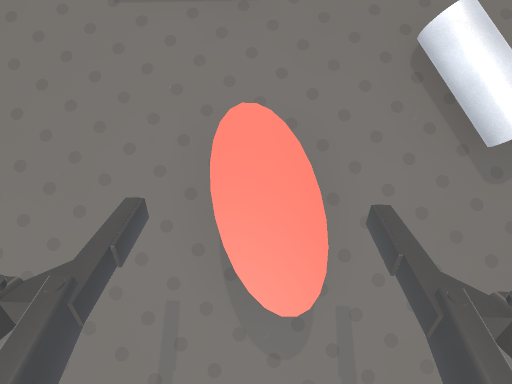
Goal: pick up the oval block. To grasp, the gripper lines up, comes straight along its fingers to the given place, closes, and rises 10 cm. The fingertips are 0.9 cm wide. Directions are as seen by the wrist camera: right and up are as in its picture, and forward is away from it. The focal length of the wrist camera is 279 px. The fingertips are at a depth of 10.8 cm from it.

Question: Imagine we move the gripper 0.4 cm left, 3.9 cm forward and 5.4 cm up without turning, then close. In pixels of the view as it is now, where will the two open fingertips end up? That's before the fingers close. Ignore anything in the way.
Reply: [167, 100] and [330, 105]

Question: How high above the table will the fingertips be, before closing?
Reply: 2.7 cm

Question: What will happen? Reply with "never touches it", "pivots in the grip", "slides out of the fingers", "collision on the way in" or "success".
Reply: slides out of the fingers
